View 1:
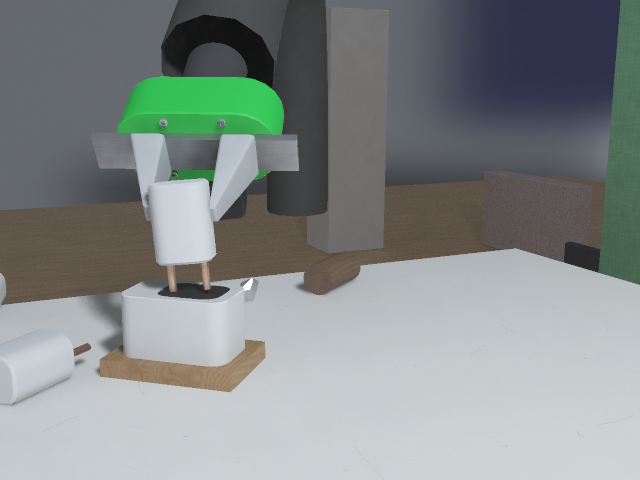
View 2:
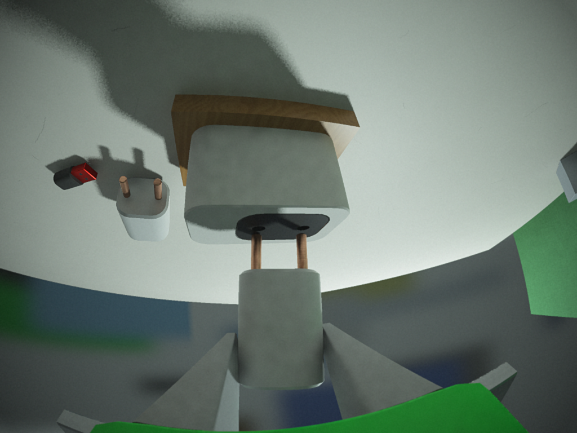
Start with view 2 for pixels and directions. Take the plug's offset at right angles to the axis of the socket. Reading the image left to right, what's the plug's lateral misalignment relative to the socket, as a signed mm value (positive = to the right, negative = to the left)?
-1.3 mm
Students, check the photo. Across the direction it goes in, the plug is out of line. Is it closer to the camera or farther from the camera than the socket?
Farther
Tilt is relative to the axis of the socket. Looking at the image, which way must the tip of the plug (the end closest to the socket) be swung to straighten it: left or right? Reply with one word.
left
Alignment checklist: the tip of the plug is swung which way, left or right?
right
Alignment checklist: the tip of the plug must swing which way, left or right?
left
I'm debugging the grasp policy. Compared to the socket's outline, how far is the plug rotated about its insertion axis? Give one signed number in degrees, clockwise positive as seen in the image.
-12.4°
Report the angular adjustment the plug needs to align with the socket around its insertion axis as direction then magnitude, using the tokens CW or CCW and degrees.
CW 12.4
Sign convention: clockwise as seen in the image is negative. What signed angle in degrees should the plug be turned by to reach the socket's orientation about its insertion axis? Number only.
-12.4
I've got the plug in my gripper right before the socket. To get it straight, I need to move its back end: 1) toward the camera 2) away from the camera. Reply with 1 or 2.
2
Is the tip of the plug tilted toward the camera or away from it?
away
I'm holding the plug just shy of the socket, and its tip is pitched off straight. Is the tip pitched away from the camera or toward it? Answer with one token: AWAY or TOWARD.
AWAY
